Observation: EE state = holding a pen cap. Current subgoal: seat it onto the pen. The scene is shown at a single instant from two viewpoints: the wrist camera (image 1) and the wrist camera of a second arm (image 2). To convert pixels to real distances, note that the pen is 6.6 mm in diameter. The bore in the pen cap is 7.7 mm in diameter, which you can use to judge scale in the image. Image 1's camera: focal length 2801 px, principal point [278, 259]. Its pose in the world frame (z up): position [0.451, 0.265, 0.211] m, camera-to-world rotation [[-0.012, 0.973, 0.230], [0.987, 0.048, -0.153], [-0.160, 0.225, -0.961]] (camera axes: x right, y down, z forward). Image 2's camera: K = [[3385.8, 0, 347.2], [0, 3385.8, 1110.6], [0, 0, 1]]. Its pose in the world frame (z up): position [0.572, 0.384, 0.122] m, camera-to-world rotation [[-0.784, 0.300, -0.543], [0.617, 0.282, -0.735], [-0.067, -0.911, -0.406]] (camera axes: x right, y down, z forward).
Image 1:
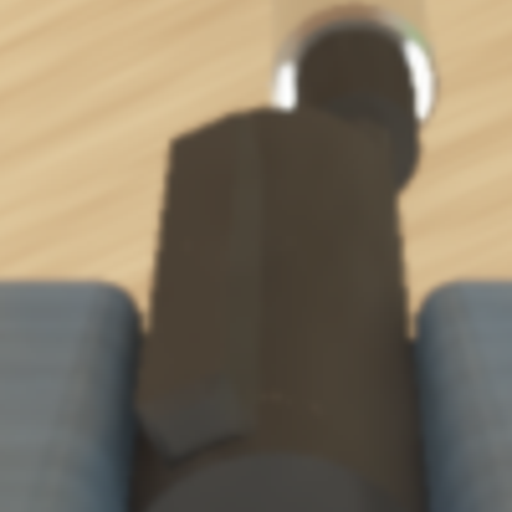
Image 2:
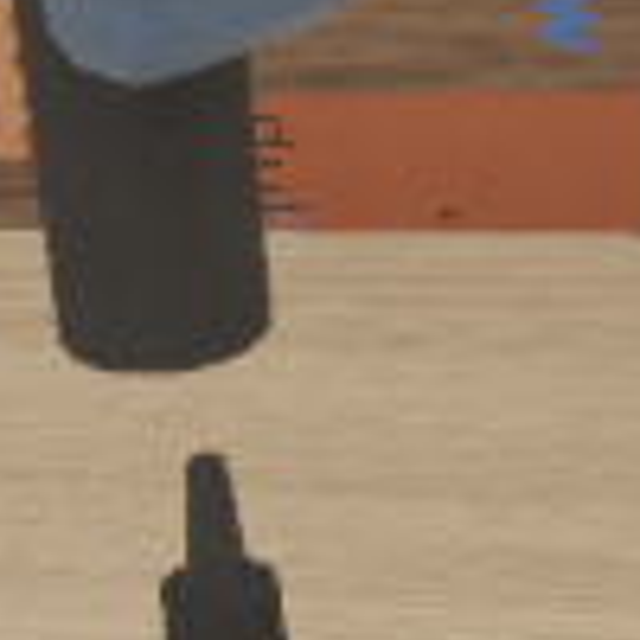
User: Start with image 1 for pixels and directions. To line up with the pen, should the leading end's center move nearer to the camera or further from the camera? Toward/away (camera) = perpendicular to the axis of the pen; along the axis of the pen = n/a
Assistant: Further
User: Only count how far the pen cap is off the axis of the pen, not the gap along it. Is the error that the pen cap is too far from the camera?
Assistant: No
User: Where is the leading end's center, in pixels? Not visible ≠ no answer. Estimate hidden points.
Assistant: [281, 214]
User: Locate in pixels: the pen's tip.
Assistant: [364, 197]
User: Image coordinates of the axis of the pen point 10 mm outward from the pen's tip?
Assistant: [370, 276]
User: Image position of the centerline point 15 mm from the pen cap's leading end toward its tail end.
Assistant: [280, 346]
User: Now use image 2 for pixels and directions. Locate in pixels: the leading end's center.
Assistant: [166, 333]
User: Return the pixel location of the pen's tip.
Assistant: [206, 461]
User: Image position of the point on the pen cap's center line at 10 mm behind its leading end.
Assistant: [143, 133]
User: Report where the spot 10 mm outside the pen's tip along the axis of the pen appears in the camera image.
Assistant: [185, 266]
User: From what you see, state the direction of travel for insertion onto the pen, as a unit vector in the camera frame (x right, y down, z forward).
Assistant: [0.07, 0.80, 0.59]
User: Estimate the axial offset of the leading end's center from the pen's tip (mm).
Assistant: 5
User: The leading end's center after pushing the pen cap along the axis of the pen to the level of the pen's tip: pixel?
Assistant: [177, 431]
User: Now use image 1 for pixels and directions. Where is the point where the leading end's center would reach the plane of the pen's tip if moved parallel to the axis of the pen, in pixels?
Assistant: [281, 175]
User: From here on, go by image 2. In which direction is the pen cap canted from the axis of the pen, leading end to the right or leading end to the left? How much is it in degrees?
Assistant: 0°
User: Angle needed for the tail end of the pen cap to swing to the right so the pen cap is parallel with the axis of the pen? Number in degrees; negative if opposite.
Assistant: 0
